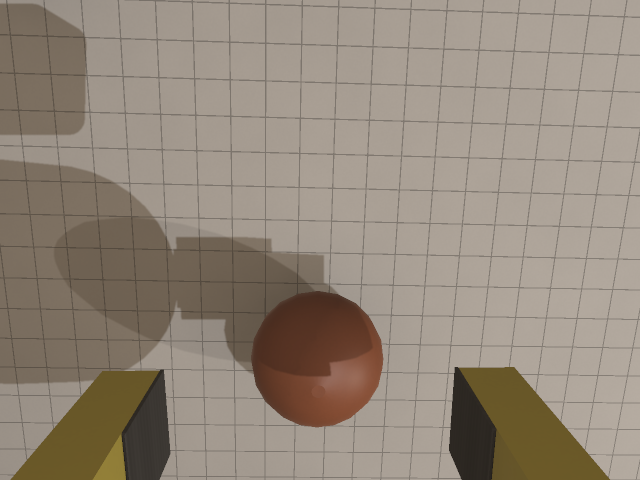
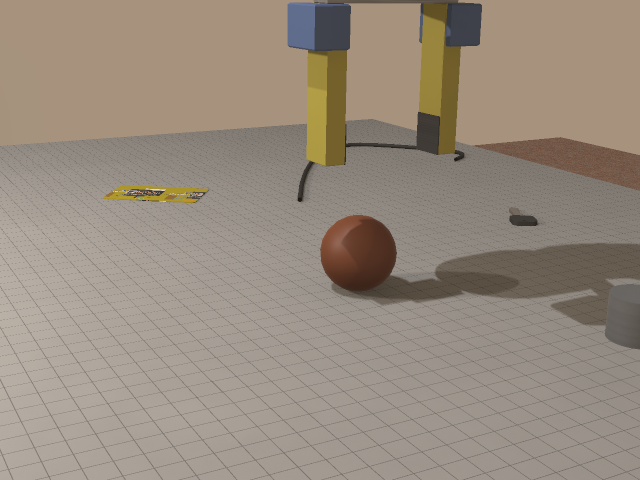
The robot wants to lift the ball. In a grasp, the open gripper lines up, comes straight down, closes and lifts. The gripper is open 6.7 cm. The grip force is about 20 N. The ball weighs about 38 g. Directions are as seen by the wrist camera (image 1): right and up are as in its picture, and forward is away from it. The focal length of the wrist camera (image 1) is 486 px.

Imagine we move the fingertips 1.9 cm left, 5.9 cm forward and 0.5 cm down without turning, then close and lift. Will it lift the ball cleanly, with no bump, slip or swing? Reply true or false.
false

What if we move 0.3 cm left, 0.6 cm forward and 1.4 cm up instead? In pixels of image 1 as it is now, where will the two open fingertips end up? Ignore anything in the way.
[164, 346] and [435, 344]

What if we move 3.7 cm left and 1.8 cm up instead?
[7, 337] and [293, 335]

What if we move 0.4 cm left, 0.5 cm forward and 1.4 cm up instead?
[158, 349] and [429, 346]

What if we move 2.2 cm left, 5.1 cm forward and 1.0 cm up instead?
[148, 330] and [346, 328]

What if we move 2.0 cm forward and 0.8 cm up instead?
[190, 357] and [431, 355]

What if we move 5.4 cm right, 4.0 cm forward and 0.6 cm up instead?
[377, 348] and [585, 347]
